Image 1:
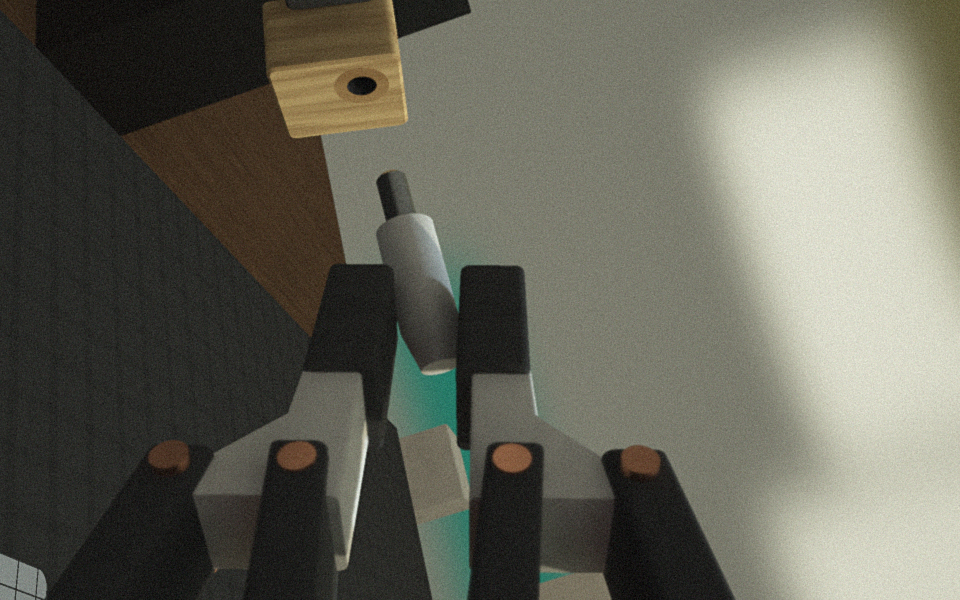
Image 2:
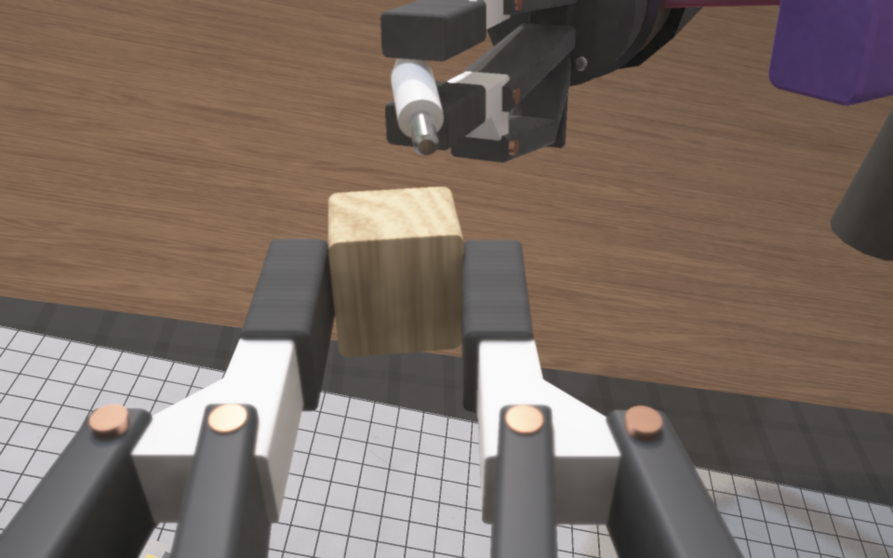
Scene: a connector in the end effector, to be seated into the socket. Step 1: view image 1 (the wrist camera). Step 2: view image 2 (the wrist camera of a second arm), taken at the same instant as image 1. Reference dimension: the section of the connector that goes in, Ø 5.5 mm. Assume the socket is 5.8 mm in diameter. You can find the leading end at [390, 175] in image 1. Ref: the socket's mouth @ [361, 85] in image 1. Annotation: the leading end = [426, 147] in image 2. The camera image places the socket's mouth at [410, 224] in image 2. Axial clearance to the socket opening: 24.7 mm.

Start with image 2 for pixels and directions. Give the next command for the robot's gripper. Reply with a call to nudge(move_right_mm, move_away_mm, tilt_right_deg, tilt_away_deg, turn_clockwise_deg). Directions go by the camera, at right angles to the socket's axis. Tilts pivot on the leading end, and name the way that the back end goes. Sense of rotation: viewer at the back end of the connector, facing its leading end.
nudge(-6.0, 2.5, 0, 6, 0)
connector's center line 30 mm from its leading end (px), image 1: [430, 328]
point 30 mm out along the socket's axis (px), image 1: [378, 219]
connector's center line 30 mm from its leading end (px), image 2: [412, 77]
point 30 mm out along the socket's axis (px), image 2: [398, 151]
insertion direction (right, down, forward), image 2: [0.12, 0.59, -0.80]
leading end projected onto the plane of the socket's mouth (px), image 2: [440, 207]
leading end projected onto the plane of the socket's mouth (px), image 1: [375, 65]
